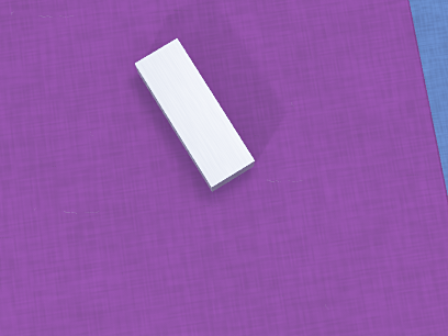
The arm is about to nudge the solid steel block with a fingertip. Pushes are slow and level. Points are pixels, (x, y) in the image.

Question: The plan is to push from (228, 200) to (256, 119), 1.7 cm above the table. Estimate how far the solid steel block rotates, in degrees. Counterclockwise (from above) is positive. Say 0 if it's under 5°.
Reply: 31
